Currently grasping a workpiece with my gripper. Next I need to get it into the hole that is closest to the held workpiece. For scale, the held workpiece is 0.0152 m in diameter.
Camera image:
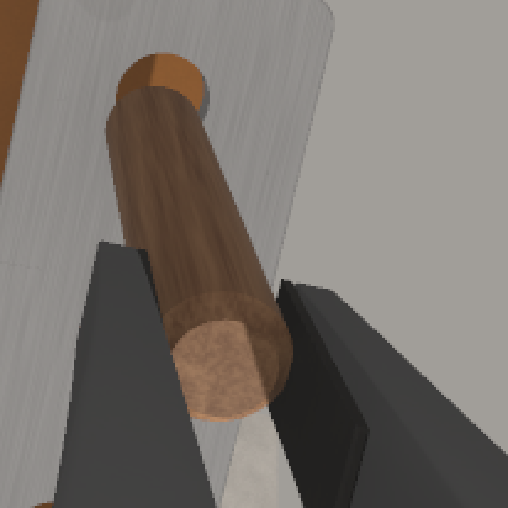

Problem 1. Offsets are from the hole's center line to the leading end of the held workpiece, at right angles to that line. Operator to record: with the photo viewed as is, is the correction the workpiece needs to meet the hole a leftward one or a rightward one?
Rightward

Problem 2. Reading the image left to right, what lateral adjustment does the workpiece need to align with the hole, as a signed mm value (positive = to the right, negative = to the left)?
+2.5 mm

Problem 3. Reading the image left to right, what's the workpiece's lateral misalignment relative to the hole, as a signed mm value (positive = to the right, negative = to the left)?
-2.5 mm

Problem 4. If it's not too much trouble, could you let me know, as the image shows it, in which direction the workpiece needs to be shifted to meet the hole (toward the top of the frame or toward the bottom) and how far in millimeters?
Toward the top of the frame, 2.7 mm

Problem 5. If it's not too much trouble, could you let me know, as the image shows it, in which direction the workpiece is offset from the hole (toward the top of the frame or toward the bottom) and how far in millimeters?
Toward the bottom of the frame, 2.7 mm

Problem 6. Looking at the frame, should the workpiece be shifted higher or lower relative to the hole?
Higher

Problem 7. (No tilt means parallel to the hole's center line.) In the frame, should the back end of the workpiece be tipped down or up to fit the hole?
up

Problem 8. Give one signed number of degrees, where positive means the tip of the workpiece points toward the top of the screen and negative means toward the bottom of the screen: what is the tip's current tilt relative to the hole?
7.6

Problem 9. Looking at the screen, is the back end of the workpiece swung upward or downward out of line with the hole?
downward
